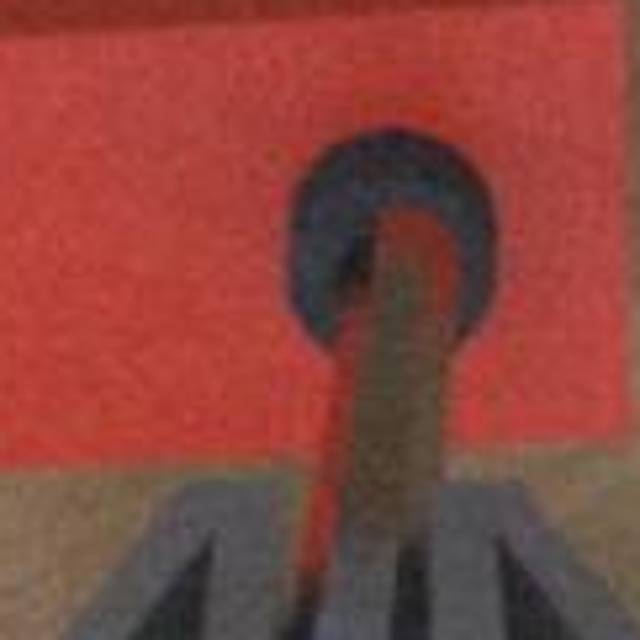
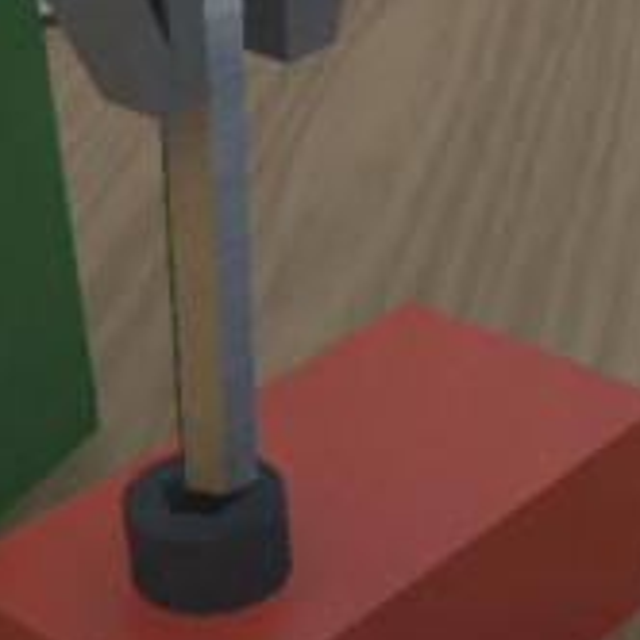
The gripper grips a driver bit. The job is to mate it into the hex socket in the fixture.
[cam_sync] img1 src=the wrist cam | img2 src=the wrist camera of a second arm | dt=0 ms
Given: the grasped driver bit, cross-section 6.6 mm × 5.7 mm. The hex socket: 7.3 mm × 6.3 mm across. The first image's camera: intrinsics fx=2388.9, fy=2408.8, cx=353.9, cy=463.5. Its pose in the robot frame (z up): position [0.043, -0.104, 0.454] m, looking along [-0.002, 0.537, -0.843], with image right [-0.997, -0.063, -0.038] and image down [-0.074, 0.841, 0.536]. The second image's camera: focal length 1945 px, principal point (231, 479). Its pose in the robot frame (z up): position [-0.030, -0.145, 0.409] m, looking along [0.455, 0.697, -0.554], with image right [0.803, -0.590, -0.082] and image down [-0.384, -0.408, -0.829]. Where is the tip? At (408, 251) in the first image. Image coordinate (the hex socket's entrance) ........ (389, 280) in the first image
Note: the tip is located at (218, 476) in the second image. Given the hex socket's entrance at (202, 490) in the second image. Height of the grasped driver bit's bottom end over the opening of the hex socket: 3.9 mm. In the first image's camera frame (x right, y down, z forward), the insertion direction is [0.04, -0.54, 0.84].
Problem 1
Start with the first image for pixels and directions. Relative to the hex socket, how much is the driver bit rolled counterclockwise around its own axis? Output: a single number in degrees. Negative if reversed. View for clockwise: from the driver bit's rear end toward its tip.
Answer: -5

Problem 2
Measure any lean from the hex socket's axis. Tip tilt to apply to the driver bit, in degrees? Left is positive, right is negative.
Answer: +2°

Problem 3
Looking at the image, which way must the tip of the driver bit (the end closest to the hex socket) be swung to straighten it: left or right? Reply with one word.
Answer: left

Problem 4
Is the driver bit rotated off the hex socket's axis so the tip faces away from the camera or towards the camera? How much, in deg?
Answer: away, 2°

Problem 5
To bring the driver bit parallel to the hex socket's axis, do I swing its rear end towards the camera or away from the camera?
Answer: away

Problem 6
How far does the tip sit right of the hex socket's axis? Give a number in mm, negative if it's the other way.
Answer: 1

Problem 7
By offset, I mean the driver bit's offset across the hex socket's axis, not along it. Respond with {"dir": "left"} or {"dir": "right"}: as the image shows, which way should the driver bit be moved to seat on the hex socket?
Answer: {"dir": "left"}

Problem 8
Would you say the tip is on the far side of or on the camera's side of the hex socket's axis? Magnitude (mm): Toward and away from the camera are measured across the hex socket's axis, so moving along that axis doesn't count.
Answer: camera's side, 4 mm

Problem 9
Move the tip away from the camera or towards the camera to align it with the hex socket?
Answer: away

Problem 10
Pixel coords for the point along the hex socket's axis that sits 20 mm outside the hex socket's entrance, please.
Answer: (380, 448)

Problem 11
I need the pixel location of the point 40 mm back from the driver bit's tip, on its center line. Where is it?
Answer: (360, 623)

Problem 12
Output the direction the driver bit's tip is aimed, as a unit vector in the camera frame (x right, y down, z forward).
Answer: [0.08, -0.51, 0.86]

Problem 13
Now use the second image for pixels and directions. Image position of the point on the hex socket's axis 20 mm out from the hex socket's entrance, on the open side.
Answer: (179, 277)

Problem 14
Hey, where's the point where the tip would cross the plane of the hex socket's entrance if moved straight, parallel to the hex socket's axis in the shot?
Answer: (222, 515)

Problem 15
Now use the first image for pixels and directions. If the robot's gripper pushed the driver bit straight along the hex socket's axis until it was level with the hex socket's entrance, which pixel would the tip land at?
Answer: (410, 222)

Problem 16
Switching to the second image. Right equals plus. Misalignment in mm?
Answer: 1 mm

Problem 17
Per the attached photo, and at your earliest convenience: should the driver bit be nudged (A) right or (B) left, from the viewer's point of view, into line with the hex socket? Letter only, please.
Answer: B
